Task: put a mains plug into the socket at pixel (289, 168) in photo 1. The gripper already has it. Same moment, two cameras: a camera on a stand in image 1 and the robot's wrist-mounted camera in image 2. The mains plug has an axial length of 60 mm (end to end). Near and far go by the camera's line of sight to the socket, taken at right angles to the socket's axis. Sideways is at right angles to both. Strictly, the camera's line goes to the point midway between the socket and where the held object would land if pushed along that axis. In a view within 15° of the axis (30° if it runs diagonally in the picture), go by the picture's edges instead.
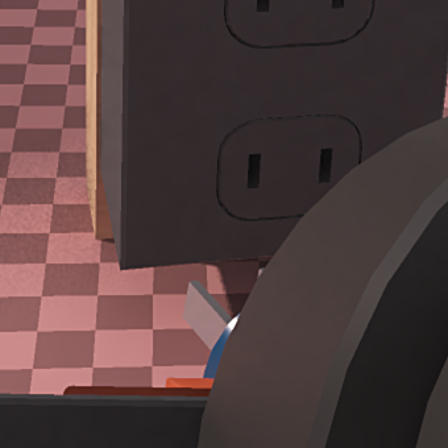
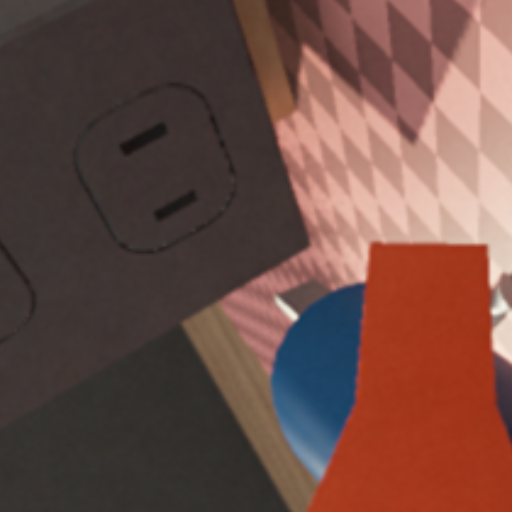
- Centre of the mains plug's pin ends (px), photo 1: (224, 290)
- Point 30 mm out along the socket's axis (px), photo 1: (332, 270)
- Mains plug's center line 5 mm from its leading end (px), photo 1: (240, 308)
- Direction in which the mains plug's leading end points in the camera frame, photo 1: [-0.56, -0.36, 0.75]
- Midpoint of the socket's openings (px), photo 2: (160, 173)
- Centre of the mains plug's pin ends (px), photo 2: (306, 328)
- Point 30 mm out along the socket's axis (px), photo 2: (261, 299)
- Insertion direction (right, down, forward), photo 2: [-0.56, -0.66, 0.50]
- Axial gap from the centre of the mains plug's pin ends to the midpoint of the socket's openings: 24.9 mm
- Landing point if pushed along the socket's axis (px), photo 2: (227, 231)
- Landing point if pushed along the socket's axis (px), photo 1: (198, 203)
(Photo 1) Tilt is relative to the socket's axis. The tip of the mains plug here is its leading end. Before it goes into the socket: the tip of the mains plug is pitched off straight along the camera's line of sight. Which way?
Toward the lens
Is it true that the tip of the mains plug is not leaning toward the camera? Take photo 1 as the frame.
No
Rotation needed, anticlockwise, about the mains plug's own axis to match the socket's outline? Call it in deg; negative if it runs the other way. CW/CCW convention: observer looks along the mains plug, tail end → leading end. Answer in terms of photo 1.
9
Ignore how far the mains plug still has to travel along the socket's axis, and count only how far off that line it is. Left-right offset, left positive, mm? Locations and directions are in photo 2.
-2.2 mm
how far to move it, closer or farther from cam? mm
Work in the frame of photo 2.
closer, 16.5 mm
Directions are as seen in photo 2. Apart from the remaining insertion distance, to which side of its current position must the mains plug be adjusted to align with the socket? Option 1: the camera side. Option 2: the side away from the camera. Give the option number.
1
